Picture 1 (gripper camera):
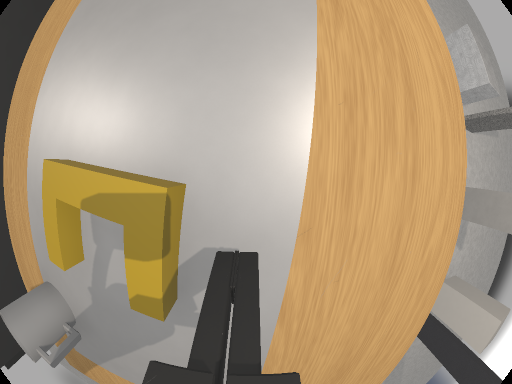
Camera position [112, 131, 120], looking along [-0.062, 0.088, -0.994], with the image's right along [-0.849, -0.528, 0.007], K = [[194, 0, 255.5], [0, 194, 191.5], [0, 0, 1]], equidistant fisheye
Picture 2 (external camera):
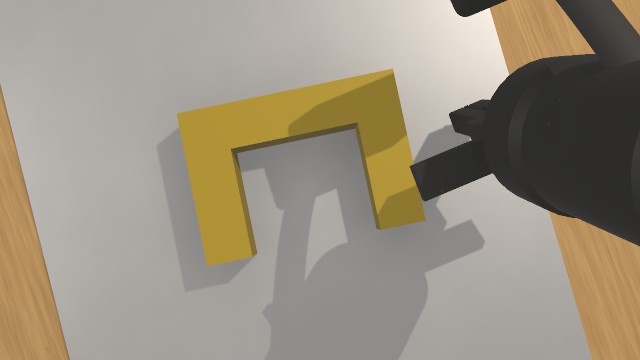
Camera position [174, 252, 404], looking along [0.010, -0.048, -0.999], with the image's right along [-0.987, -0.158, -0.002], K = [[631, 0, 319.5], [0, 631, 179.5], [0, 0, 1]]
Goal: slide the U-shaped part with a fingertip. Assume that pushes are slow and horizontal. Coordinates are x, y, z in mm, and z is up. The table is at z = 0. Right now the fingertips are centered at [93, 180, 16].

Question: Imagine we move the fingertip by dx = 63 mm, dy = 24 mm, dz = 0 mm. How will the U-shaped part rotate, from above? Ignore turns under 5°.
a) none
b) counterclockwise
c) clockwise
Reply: a

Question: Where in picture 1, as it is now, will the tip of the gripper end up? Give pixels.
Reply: [136, 233]

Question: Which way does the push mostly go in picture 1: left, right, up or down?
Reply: left

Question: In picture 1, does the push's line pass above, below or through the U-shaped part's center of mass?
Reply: Through it
